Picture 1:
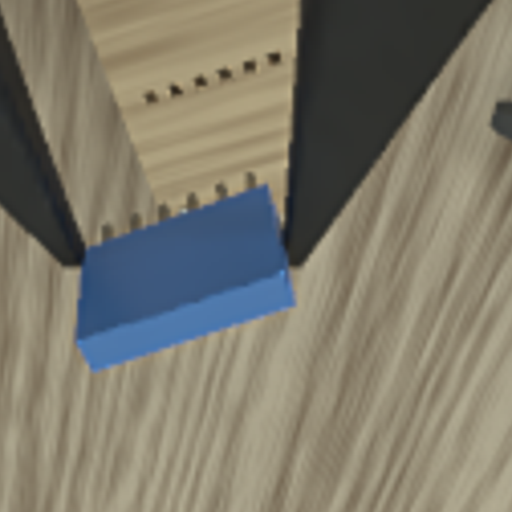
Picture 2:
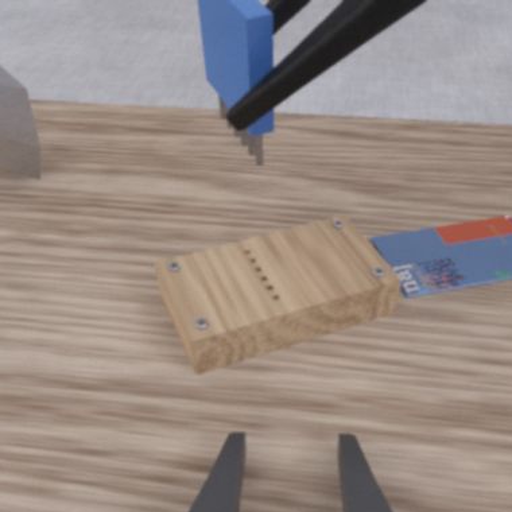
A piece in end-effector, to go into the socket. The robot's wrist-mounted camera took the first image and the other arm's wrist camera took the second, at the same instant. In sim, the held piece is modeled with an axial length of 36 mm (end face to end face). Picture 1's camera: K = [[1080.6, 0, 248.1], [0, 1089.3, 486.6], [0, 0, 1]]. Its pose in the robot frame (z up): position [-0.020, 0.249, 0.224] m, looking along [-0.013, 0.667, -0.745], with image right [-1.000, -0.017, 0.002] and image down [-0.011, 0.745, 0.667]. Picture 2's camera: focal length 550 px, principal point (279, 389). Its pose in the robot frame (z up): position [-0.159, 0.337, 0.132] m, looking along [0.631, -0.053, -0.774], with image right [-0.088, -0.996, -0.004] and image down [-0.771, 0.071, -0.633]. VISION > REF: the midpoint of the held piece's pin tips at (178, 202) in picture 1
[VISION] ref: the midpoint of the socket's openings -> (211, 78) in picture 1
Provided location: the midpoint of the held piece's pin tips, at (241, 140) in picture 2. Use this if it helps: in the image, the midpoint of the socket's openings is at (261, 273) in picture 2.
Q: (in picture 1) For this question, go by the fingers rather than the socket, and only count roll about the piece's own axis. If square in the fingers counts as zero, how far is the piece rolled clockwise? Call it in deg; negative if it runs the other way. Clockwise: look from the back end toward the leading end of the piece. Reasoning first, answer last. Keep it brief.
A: Across its leading end, its midline runs from (104, 229) to (254, 175)
Square in the fingers, that would run from (97, 205) to (259, 199)
So it's rolled about 19° counterclockwise
Answer: -19

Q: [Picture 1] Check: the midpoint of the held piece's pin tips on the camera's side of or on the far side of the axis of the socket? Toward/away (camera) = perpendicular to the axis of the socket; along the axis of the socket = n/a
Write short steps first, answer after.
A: Picture 1: leading end at (178, 202), socket at (211, 78)
Picture 2: leading end at (241, 140), socket at (261, 273)
Let g be the gap along the axis, d the offset away from picture 1's camera, and s the offset to the right in picture 1
s ≈ -4.2 mm
In picture 1 it looks 19.6 mm out along the axis: 0.36 g + 0.93 d + 0.02 s = 19.6
In picture 2 it looks 36.1 mm out along the axis: 0.78 g + 0.03 d - 0.63 s = 36.1
Solving: g = 42.7 mm, d = 4.6 mm
Answer: Far side

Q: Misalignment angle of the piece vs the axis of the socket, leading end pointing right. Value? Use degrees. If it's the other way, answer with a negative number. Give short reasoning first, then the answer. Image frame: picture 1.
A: Leading end at (178, 202)
30 mm back along its center line: (184, 302)
If it were straight, that would be at (169, 300)
The difference has a component of 15.0 px right
At about 6.86 px/mm, that's 15.0 / 6.86 = 2.2 mm
Its back end leans asin(2.2 / 30) = 4° that way, so its leading end points left
Answer: -4

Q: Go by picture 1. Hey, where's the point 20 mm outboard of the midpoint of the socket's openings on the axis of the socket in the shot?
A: (209, 122)

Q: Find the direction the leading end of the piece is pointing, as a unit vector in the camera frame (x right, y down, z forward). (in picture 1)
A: [-0.07, -0.67, 0.74]

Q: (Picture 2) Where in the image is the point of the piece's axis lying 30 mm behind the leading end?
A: (232, 17)

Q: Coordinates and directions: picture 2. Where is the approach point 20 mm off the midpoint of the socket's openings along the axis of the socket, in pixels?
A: (259, 220)

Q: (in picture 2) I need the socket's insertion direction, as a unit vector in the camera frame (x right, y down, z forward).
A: [0.00, 0.63, 0.77]

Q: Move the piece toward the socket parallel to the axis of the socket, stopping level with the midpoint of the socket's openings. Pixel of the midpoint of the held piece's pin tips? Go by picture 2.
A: (248, 265)

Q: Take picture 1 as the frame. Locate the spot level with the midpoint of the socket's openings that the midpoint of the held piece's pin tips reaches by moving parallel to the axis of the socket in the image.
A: (188, 99)
